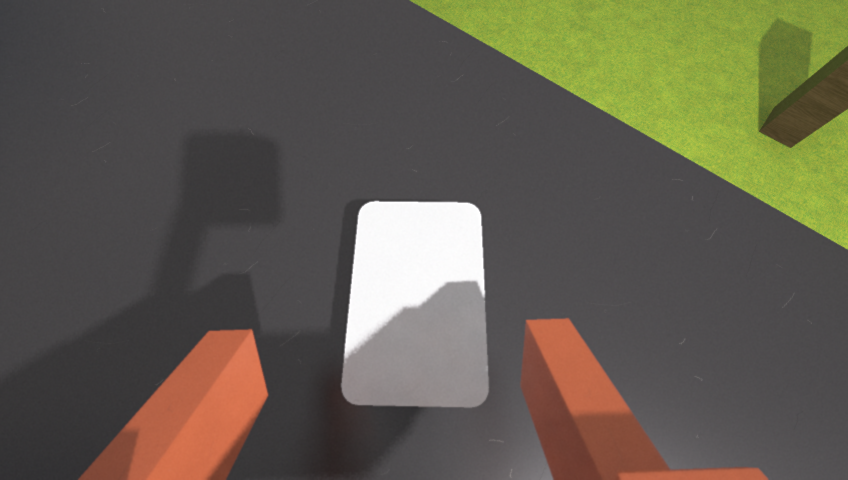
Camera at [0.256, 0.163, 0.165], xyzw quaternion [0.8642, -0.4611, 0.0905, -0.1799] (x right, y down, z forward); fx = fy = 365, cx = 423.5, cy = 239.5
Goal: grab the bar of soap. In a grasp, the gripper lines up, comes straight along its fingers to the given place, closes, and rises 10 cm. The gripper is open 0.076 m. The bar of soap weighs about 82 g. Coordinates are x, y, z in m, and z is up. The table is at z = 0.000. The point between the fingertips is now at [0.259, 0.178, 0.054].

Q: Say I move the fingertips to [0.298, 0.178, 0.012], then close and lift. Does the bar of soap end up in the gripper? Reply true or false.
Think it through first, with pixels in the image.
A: Open fingertips: [364, 291] and [540, 285]
Their height above the table: 0.012 m
Way in: a finger hits the bar of soap at [355, 352].
Answer: false

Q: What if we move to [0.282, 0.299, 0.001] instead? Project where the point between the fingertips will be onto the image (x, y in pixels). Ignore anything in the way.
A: [238, 193]

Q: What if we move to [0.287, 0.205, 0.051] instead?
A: [376, 240]

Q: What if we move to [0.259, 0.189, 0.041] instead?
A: [367, 341]

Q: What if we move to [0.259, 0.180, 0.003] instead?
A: [398, 366]

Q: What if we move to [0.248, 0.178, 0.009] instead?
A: [385, 393]

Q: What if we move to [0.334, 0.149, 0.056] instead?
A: [593, 212]

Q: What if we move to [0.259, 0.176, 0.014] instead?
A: [404, 369]
